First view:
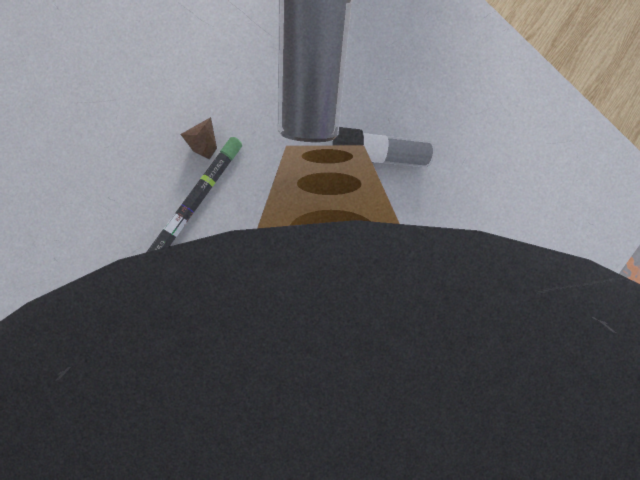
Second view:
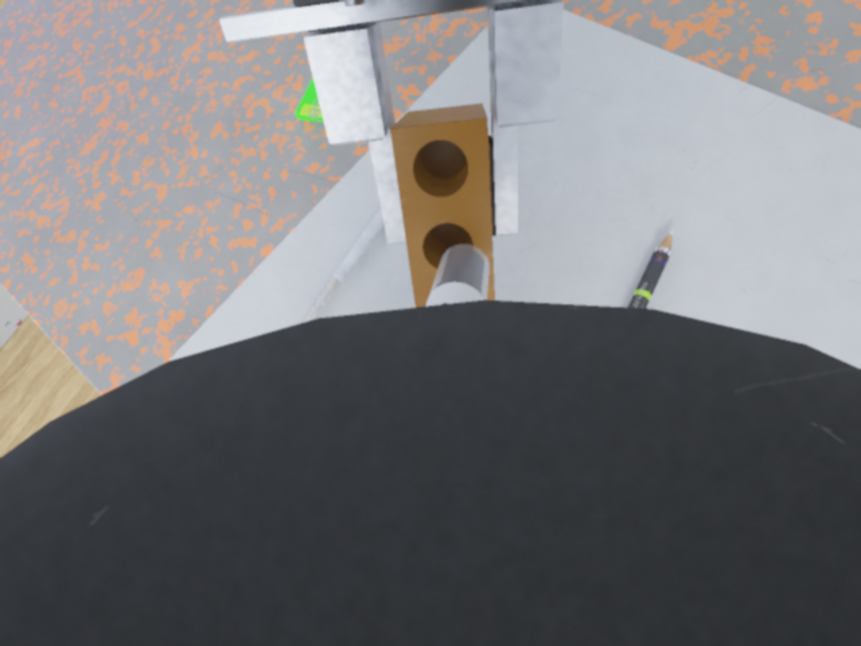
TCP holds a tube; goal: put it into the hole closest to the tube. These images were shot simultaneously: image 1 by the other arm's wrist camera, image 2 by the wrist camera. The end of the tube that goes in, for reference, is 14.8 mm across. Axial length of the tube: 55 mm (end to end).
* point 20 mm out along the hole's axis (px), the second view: (445, 273)
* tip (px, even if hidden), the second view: (464, 266)
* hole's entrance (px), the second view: (447, 247)
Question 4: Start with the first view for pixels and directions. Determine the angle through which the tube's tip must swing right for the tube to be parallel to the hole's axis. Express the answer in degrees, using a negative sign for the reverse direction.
+4
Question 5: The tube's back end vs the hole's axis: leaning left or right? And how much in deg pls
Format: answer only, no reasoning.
right, 4 deg
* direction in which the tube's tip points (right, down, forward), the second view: [0.14, -0.51, 0.85]
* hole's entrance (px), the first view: (329, 182)
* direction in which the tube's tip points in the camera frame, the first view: [-0.08, 0.86, 0.50]
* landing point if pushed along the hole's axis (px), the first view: (308, 180)
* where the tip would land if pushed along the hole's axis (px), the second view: (464, 252)
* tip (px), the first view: (307, 135)
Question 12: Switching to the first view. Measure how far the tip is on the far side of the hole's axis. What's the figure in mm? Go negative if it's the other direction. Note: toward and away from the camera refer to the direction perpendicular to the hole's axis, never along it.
+1.9
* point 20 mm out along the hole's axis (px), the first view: (330, 98)
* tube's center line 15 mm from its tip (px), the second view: (460, 287)
